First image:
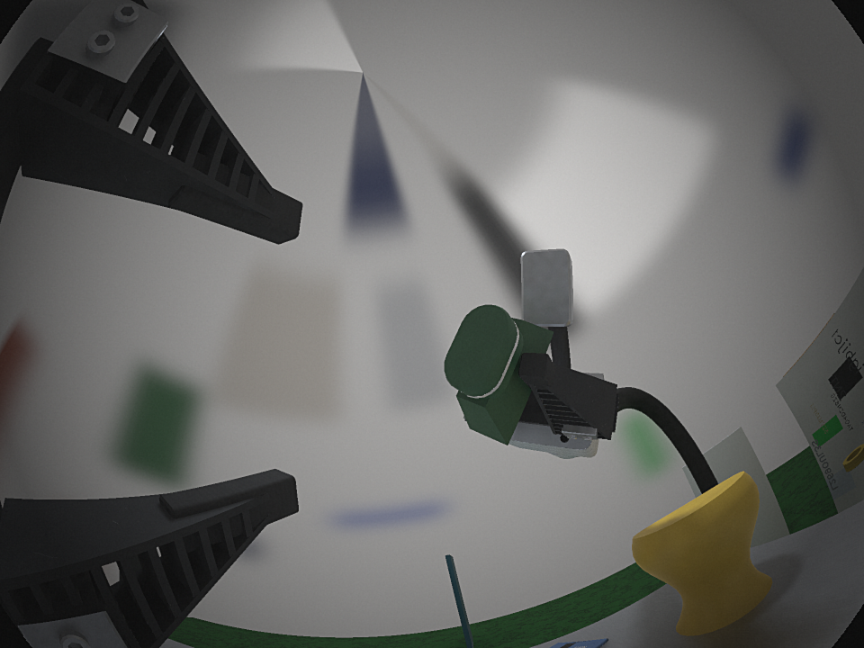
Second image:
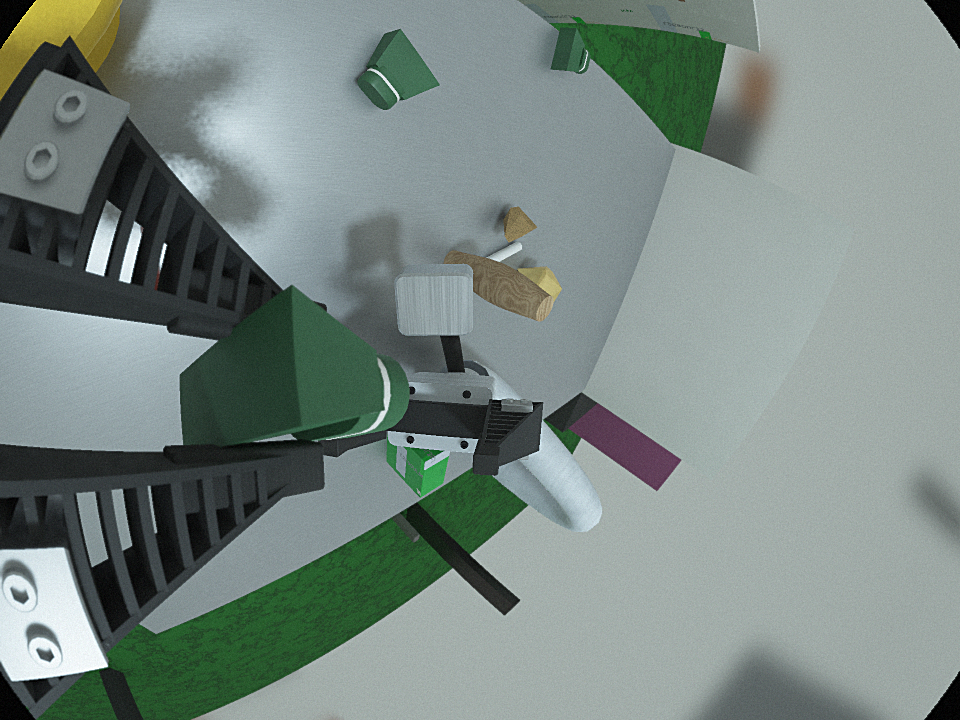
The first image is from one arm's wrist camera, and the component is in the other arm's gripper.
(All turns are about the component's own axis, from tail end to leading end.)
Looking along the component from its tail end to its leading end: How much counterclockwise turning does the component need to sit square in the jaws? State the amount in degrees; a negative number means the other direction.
-13
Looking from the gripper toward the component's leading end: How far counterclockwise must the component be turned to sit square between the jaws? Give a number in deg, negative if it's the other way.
-13
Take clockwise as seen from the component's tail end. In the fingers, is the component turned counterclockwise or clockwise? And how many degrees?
counterclockwise, 13 degrees
